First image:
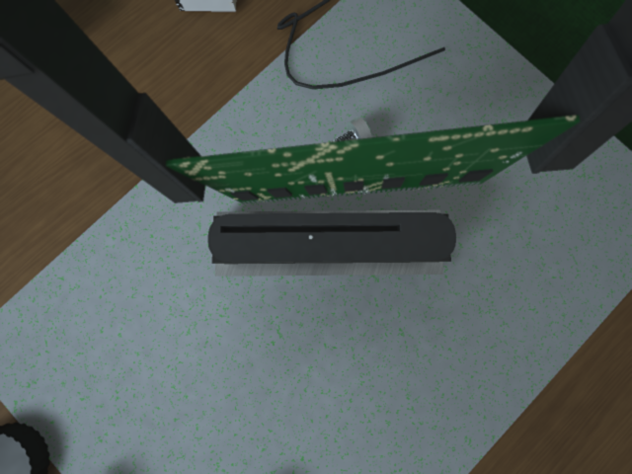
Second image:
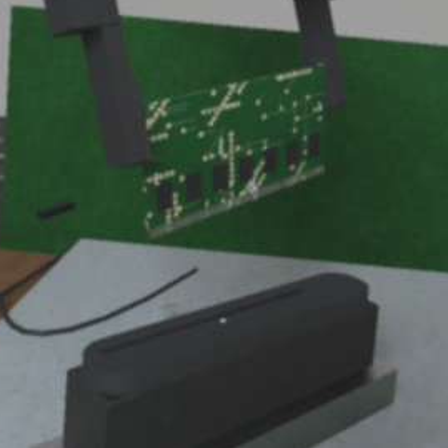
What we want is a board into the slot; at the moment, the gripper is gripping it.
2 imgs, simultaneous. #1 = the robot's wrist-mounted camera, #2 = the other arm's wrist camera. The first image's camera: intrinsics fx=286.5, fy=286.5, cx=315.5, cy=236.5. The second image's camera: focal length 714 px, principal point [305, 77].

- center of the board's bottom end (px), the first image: [354, 192]
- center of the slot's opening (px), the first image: [310, 228]
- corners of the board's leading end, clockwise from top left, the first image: [248, 199], [473, 181], [473, 184], [248, 203]
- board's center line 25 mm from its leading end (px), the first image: [353, 175]
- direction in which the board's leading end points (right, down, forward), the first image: [0.15, 0.08, 0.99]
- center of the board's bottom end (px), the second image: [245, 202]
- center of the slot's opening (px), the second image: [215, 316]
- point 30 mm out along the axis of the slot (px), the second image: [221, 244]
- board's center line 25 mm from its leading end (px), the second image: [244, 145]
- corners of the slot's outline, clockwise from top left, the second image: [99, 349], [300, 287], [306, 290], [105, 353]
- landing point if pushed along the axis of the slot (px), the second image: [237, 297]
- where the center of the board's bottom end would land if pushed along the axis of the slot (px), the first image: [344, 211]

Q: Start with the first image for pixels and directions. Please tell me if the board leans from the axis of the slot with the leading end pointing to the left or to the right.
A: right

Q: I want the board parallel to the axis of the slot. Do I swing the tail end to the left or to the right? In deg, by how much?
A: 9 degrees right

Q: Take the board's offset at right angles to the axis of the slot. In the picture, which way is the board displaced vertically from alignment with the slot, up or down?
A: Up

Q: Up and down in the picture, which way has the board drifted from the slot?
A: Up

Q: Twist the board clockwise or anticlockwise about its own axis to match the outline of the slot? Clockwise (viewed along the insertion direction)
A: clockwise

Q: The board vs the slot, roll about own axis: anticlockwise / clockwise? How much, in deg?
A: 2 degrees anticlockwise

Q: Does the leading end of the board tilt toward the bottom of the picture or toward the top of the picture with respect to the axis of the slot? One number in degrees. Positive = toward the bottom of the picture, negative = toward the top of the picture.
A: -1

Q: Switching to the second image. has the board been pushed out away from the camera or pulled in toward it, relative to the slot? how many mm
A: pushed out away from the camera, 19.8 mm

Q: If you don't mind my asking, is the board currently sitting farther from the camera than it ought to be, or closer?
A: farther
